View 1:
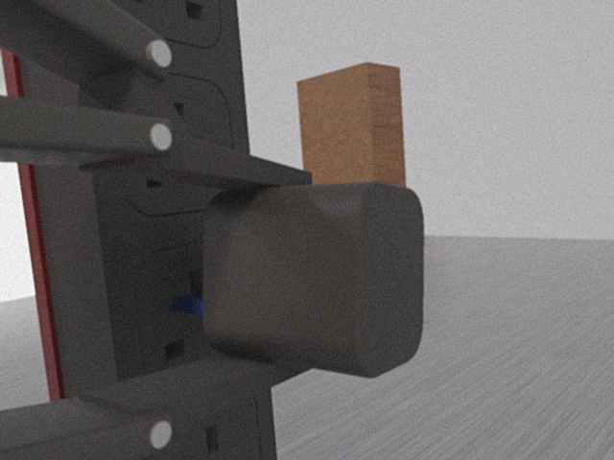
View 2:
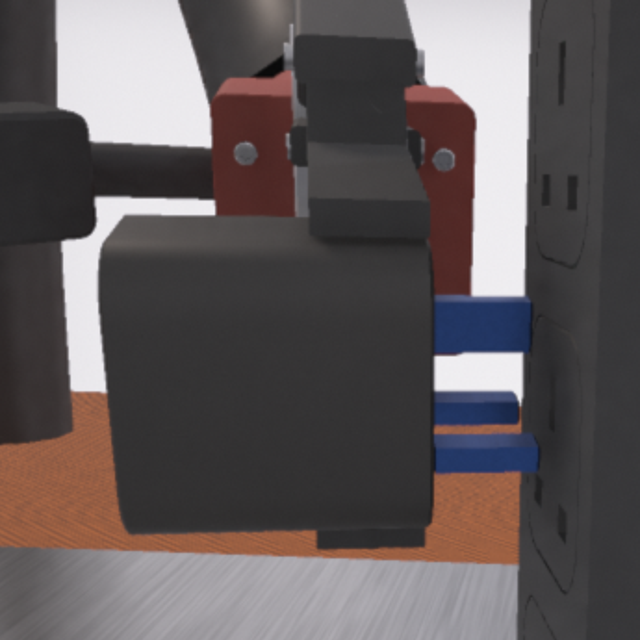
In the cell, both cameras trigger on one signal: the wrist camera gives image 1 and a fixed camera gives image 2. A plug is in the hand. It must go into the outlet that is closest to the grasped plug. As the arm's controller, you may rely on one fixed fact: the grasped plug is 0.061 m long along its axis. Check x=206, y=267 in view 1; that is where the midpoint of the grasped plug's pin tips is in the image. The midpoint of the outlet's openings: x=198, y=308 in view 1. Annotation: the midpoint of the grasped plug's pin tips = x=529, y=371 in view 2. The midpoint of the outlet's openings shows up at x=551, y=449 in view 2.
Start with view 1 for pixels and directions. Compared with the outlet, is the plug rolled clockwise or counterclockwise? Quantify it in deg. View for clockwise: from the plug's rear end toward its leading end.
clockwise, 8 degrees
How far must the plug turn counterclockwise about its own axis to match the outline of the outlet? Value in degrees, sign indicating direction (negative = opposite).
8
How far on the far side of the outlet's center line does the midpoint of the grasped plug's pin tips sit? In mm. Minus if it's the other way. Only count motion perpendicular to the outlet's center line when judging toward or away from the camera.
-2
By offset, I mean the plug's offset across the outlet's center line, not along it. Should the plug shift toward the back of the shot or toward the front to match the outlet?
Toward the back
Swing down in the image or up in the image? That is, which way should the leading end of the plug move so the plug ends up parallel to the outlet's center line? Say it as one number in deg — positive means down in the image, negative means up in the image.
1
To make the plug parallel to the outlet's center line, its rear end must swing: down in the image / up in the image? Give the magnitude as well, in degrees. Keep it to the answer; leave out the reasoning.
up, 1 degree
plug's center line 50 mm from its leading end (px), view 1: x=354, y=275
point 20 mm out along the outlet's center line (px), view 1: x=249, y=313
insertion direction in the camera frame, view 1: [-0.83, 0.00, 0.56]
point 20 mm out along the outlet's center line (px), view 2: x=426, y=450
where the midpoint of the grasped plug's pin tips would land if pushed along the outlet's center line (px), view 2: x=554, y=371
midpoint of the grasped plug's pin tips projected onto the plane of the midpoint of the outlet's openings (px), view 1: x=197, y=267
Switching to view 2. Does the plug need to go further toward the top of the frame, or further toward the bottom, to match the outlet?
Further toward the bottom
